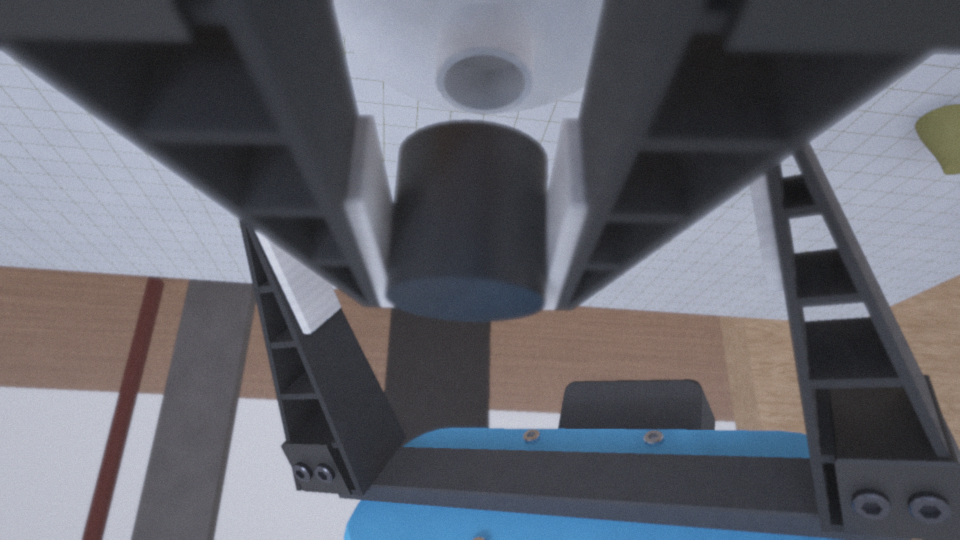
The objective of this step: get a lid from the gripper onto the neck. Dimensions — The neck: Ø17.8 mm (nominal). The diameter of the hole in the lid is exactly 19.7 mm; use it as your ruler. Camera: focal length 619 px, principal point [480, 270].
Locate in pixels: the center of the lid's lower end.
[473, 159]
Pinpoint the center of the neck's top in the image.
[484, 84]
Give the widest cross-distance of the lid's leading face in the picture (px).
148
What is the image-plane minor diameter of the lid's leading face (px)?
73
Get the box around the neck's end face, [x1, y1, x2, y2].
[434, 48, 533, 115]
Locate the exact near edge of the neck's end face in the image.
[485, 48]
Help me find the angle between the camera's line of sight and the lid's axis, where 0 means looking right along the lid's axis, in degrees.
61.4
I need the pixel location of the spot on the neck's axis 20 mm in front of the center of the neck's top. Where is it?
[482, 179]
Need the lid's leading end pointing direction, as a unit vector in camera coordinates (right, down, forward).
[0.05, -0.95, 0.32]
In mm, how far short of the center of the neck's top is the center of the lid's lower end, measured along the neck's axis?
19.6 mm
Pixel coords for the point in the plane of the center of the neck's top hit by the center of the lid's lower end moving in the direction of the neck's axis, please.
[476, 62]
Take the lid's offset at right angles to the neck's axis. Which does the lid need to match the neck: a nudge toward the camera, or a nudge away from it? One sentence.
It needs a nudge away from the camera.
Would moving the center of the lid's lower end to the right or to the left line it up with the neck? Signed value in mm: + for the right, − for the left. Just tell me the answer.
1.5
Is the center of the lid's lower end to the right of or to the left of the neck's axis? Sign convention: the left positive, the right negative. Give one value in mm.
1.5
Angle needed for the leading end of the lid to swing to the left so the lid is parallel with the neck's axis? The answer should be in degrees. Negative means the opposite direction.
1.4
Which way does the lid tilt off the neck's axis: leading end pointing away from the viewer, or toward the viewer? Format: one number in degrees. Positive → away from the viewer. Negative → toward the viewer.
-4.9
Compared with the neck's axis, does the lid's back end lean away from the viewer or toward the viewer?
away
